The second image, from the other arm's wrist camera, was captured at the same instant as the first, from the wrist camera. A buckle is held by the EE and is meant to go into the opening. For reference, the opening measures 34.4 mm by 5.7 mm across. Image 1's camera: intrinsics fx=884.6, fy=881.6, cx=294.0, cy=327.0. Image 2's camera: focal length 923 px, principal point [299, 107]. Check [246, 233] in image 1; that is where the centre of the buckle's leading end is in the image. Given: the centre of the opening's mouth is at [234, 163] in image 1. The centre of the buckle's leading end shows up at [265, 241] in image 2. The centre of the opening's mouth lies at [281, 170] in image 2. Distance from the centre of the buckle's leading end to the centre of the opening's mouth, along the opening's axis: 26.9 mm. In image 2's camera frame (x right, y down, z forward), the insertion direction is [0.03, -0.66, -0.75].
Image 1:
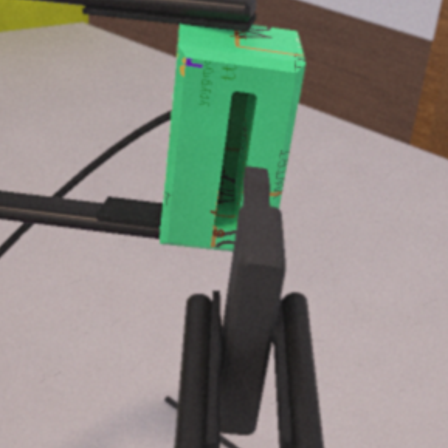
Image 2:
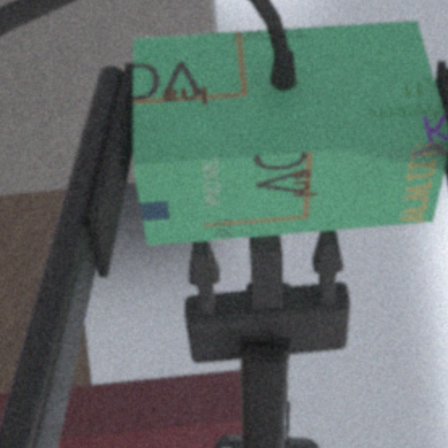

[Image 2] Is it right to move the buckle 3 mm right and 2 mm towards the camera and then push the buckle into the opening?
Yes. It's already straight, so go ahead.

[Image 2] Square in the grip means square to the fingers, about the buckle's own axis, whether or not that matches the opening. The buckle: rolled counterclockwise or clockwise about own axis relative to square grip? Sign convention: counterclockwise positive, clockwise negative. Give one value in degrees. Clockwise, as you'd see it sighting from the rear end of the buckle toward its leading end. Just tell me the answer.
-9
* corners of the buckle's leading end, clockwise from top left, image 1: [245, 165], [268, 168], [248, 295], [226, 292]
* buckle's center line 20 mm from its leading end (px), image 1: [247, 283]
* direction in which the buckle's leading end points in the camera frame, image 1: [-0.05, -0.56, 0.82]
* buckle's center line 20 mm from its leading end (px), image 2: [267, 293]
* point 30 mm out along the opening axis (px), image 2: [280, 257]
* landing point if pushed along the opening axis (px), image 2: [265, 161]
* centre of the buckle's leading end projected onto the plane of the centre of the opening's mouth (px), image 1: [242, 176]
